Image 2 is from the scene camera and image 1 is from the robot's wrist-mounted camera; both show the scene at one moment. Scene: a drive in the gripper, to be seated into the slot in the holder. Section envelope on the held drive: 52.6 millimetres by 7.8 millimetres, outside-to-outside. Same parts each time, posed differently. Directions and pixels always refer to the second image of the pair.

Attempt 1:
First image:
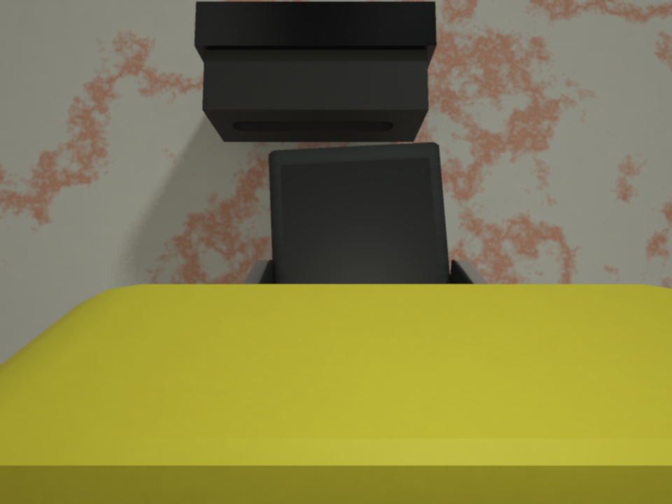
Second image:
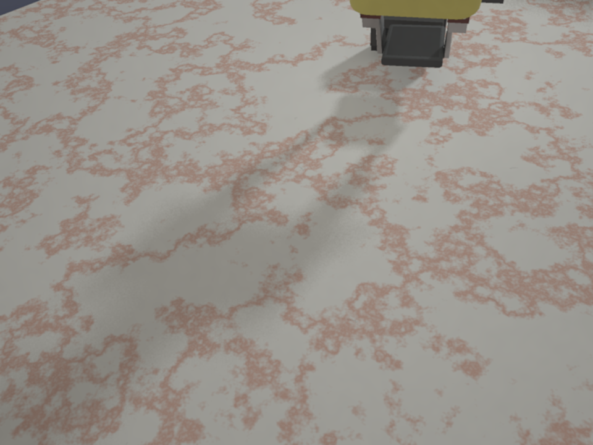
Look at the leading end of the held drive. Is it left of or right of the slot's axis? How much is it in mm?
10.5 mm right
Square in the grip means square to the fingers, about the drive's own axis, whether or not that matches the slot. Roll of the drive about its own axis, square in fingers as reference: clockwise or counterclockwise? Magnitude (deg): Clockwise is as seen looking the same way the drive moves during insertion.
0.0°
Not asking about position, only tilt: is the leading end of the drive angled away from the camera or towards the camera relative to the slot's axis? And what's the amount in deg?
0.7° away
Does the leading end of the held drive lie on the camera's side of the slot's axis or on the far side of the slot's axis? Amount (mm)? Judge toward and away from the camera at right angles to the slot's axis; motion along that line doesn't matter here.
13.5 mm to the camera's side
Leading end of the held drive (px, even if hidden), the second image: (416, 28)
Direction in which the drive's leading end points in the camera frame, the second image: [0.22, -0.68, 0.70]

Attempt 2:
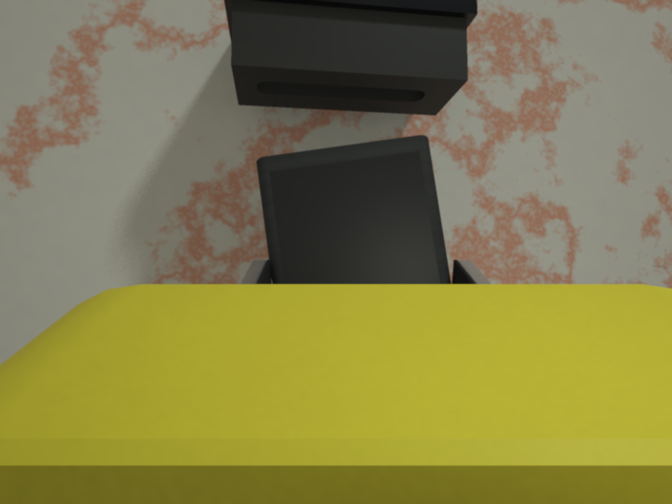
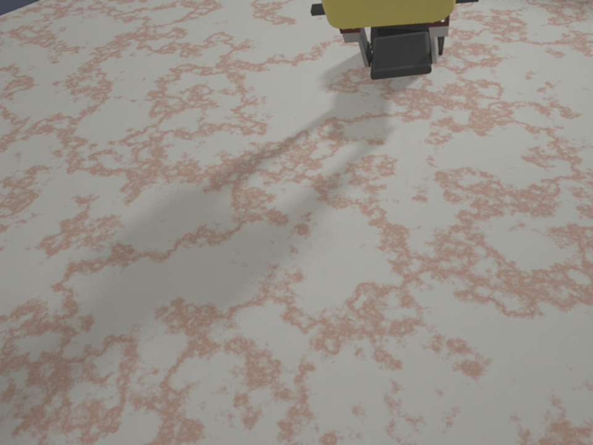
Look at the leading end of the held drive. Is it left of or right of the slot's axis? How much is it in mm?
1.8 mm left
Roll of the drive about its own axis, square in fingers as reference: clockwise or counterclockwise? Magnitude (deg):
0.1° clockwise
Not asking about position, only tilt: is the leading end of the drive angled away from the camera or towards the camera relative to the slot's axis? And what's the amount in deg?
1.9° away
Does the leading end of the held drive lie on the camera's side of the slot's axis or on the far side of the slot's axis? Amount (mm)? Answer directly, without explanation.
4.1 mm to the camera's side
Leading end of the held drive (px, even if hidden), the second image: (400, 38)
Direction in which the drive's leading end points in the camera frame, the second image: [0.14, -0.68, 0.72]

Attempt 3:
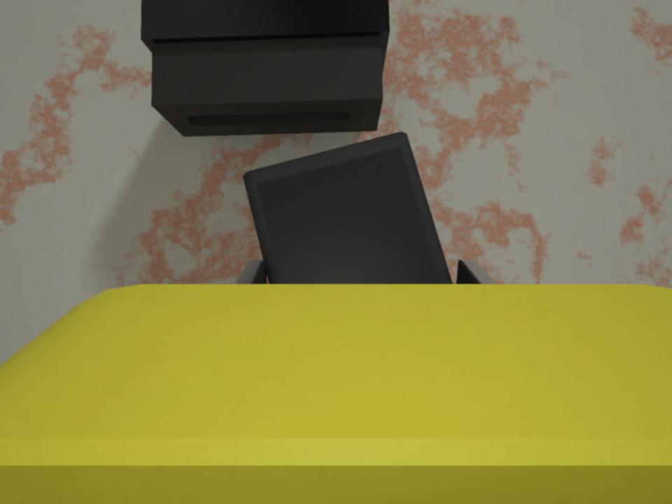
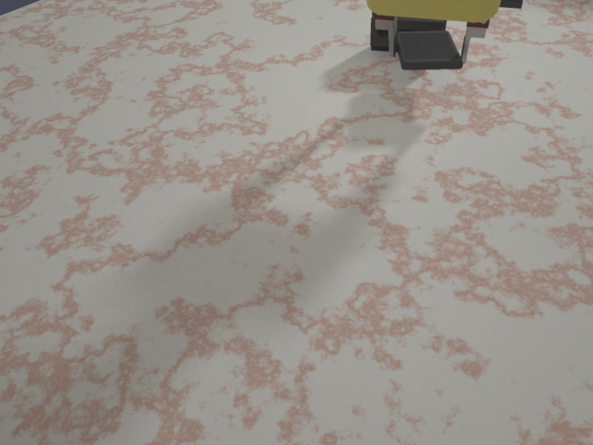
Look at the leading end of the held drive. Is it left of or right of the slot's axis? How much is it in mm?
16.6 mm right
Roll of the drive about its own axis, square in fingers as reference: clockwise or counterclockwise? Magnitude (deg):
0.5° counterclockwise
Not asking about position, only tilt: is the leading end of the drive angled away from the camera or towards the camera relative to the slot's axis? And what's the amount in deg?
5.8° away
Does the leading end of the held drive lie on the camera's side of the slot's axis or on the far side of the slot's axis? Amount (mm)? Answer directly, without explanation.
9.7 mm to the camera's side
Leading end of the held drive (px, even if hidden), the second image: (421, 34)
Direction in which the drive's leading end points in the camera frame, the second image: [0.04, -0.65, 0.76]

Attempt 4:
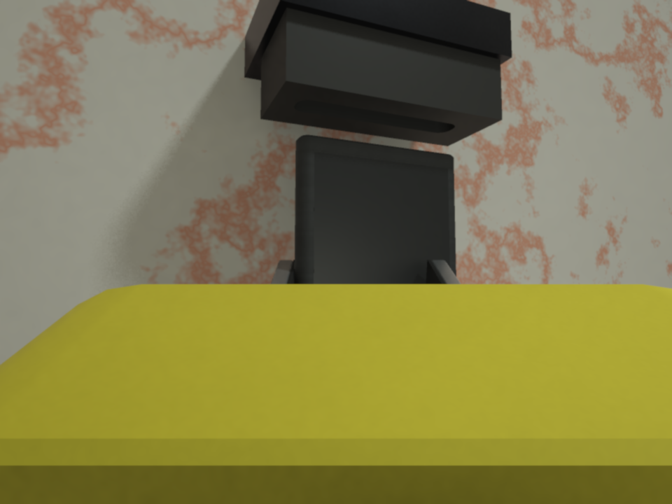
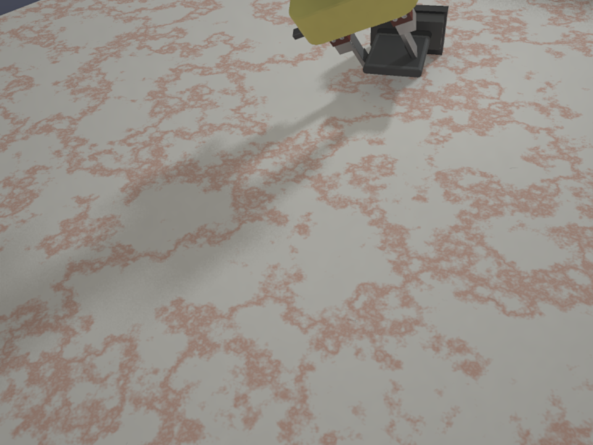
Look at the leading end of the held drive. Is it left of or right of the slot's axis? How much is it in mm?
0.1 mm right
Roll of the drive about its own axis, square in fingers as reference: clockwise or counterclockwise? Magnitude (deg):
22.4° clockwise
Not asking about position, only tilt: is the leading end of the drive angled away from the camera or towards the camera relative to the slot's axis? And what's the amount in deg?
0.0°
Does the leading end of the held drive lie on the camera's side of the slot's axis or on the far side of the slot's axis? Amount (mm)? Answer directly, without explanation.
0.2 mm to the far side
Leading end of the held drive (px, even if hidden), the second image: (402, 38)
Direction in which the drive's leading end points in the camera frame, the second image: [0.28, -0.67, 0.69]

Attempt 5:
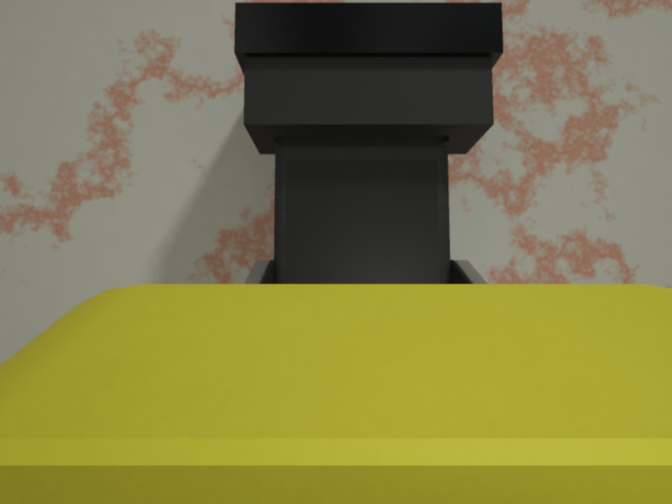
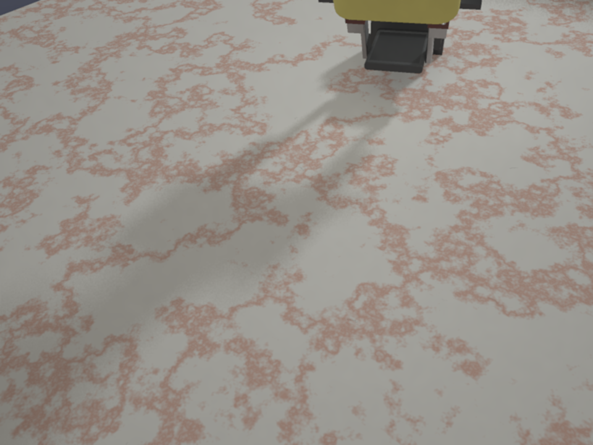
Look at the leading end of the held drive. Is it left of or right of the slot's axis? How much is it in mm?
0.0 mm
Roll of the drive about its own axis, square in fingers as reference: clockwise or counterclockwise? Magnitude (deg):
0.0°
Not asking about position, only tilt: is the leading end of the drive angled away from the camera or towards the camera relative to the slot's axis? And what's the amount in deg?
0.0°
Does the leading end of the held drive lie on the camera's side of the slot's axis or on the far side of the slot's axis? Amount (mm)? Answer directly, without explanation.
0.0 mm
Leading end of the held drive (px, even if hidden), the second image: (403, 34)
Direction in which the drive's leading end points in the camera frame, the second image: [0.28, -0.67, 0.69]

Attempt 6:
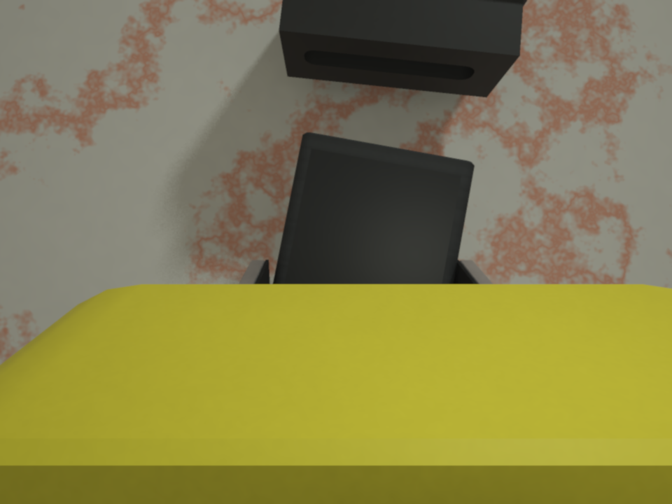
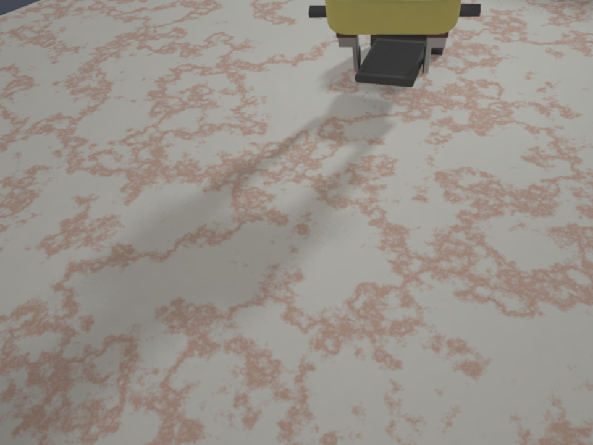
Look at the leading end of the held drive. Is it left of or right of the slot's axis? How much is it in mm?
1.1 mm right
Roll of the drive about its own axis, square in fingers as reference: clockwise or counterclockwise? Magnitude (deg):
1.8° counterclockwise
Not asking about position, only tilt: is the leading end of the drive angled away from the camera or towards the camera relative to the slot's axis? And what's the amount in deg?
3.5° towards
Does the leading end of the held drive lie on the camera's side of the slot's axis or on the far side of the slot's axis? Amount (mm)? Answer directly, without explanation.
3.5 mm to the camera's side
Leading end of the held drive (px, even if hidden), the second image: (402, 43)
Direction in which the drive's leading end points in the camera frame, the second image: [0.36, -0.69, 0.63]
